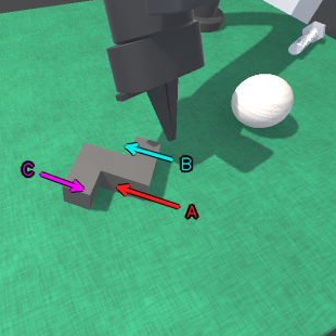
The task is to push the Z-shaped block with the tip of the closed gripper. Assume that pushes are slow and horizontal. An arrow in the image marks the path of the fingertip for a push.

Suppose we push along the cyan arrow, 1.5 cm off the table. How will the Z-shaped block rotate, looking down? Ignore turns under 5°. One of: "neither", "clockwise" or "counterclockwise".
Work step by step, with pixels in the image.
The push goes from [171, 159] to [127, 146].
In the image, it goes mostly left.
The center of mass is at [113, 171].
The push's line passes above the center of mass.
Pushing left, above the center of mass, turns it counterclockwise.
Answer: counterclockwise
